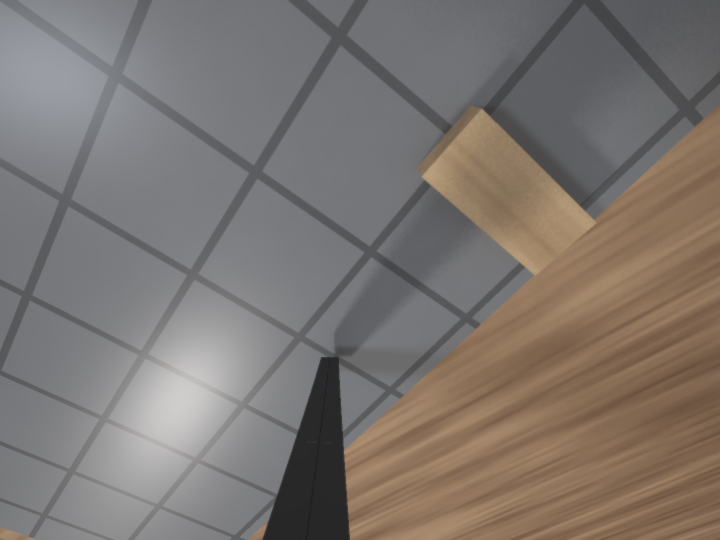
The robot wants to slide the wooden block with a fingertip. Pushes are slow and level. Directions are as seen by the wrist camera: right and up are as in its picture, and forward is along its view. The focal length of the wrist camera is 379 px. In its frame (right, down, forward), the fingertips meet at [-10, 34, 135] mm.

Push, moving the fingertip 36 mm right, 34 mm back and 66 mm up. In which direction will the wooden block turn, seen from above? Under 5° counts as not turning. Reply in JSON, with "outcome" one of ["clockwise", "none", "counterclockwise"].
{"outcome": "clockwise"}
